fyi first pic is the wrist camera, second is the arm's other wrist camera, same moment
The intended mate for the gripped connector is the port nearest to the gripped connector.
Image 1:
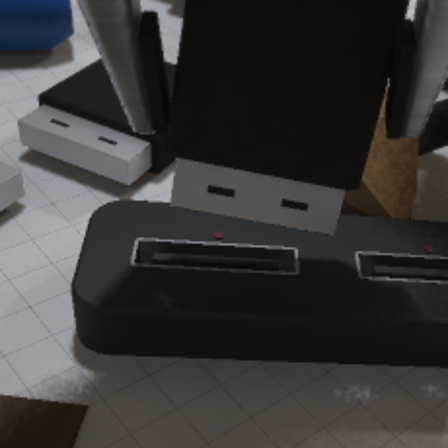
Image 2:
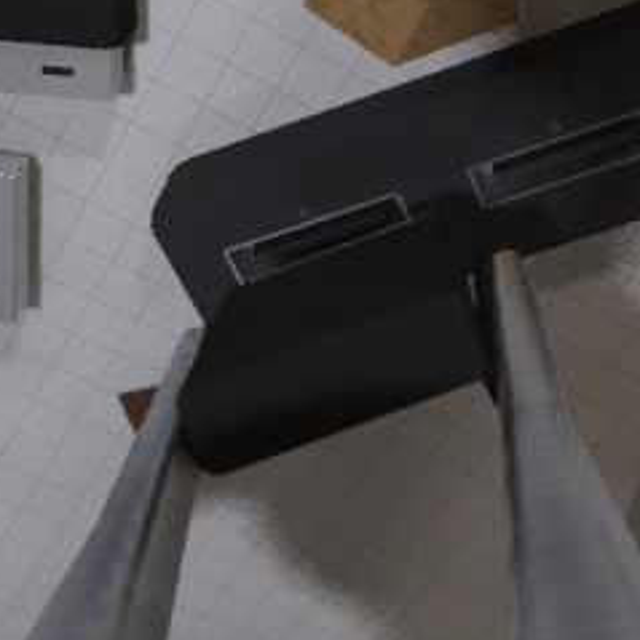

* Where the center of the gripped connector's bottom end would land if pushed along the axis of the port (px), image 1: (249, 257)
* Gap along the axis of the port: 11 mm
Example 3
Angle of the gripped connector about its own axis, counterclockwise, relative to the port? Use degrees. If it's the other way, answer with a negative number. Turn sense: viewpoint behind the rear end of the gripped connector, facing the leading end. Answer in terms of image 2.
-0.8
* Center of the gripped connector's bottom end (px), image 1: (253, 214)
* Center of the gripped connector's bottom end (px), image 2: (349, 263)
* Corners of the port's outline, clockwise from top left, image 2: (227, 252), (396, 195), (411, 229), (244, 284)
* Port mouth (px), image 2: (319, 240)
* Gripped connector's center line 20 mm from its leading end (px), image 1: (274, 111)
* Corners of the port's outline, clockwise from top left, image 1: (138, 240), (294, 249), (295, 272), (134, 263)
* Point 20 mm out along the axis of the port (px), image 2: (306, 313)
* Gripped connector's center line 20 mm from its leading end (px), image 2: (342, 309)
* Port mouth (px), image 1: (217, 256)
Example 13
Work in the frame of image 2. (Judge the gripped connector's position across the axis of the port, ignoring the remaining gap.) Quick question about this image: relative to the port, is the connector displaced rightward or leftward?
It's displaced rightward.
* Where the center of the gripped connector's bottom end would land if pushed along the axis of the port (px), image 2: (353, 227)
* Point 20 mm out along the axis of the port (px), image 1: (220, 171)
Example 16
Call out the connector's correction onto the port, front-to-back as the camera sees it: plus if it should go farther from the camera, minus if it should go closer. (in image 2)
+3 mm
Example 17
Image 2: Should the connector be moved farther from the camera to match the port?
Yes
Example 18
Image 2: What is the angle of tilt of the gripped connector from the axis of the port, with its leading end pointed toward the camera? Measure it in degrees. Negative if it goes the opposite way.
-16.1
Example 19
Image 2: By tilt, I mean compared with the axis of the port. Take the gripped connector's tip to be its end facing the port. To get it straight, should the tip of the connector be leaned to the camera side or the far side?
Lean it 16.1° to the camera side.
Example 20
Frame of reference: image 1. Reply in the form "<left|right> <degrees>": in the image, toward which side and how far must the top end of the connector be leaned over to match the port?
left 6.7
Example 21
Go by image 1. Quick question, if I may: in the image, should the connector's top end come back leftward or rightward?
It should come back 6.7° leftward.
